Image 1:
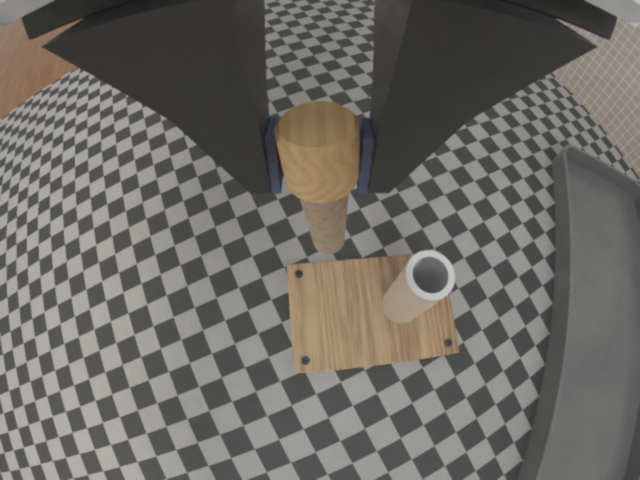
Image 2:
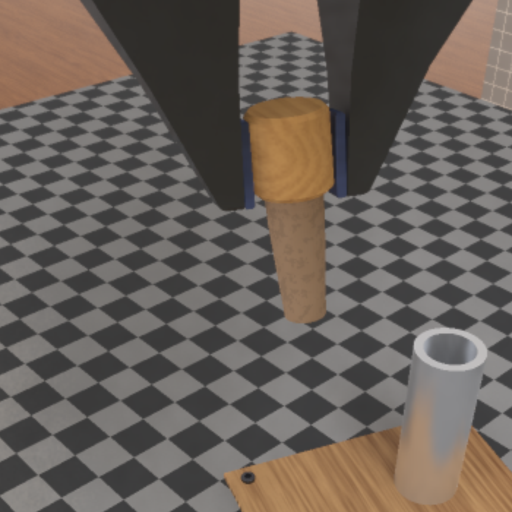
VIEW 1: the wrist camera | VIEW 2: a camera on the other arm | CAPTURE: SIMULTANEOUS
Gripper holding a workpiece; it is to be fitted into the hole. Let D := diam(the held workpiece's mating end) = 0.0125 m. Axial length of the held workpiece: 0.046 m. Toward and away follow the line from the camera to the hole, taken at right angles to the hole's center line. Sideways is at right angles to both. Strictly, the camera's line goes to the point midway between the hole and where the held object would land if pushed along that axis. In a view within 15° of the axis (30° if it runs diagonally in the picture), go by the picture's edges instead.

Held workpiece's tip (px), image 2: (305, 313)
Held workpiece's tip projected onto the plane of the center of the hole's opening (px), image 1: (327, 253)
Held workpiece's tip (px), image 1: (328, 240)
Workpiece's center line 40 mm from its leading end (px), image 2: (288, 136)
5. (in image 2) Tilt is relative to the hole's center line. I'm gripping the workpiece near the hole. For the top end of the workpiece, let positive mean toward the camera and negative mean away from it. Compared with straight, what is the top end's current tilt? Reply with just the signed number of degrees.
-5
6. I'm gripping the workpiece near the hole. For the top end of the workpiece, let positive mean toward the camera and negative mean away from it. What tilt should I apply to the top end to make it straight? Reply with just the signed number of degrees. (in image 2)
5
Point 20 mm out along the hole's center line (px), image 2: (463, 277)
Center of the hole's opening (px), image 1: (430, 274)
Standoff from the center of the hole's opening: 11.6 mm
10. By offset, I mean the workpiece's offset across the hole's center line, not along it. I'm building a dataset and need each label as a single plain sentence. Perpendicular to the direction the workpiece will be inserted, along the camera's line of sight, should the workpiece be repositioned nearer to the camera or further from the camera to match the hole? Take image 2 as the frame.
It should be repositioned further from the camera.
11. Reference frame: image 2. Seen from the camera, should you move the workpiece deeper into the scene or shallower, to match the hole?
Deeper
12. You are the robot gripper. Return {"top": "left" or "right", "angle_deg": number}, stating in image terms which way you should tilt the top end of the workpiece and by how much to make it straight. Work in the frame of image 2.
{"top": "right", "angle_deg": 7}
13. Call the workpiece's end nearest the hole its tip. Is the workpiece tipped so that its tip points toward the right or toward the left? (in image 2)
Its tip points toward the right.
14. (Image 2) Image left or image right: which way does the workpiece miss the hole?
Image left
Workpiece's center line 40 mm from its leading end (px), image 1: (318, 142)
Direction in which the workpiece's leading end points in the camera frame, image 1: [0.08, 0.50, 0.86]
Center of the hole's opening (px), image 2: (450, 348)
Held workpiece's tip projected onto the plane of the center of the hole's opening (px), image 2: (303, 354)
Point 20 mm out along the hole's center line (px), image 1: (451, 253)
